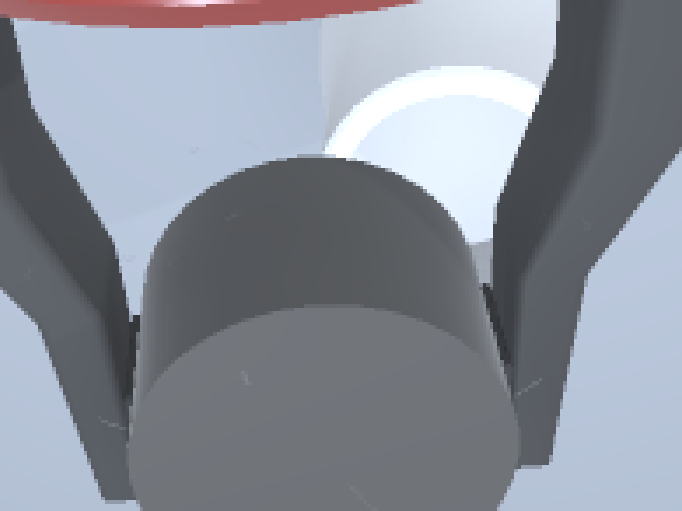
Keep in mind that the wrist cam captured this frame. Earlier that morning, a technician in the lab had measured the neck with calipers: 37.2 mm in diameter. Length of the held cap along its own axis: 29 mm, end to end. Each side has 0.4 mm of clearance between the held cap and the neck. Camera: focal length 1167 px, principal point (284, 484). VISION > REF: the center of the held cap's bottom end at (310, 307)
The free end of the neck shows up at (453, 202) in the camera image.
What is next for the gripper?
Tilt the held cap's rear end 8 degrees left, pivoting on its leading end. Move the held cap 16.9 mm right and 2.5 mm toward the camera. Then slide it straight on.
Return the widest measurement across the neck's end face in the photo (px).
270 px
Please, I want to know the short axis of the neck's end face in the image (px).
234 px
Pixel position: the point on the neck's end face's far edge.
(438, 310)
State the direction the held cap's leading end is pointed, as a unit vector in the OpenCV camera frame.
[-0.03, -0.69, 0.72]
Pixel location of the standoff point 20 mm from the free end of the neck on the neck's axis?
(451, 289)
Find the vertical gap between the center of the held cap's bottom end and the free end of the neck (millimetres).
22.6 mm
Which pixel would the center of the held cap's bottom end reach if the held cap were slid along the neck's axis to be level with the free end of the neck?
(327, 208)
